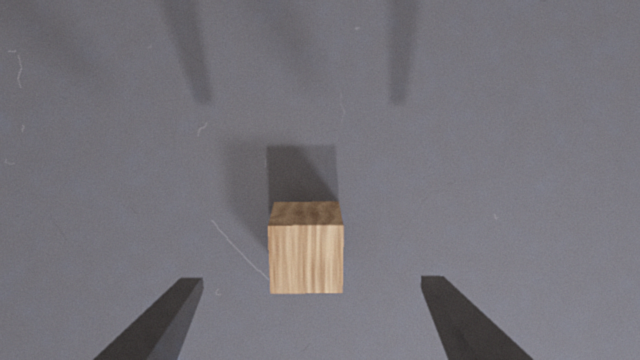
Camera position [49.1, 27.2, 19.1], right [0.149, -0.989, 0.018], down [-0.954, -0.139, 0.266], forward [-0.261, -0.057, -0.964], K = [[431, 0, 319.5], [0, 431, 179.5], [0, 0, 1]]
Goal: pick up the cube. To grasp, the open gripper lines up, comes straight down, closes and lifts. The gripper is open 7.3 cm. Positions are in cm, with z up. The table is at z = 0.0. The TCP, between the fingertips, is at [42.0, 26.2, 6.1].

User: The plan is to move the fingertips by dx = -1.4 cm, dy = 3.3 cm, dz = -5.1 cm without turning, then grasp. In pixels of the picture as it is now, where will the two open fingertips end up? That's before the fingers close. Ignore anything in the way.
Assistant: [155, 245] and [317, 244]

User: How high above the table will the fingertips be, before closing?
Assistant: 1.0 cm

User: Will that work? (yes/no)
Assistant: no

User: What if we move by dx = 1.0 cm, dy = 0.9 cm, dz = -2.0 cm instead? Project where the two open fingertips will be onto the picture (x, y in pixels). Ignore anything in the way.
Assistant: [195, 227] and [390, 226]

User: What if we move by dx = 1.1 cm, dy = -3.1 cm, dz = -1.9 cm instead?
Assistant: [302, 242] and [495, 240]

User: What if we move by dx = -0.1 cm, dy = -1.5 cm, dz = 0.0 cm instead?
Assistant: [247, 289] and [462, 288]

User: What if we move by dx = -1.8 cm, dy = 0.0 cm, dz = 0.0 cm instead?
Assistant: [199, 328] and [410, 326]
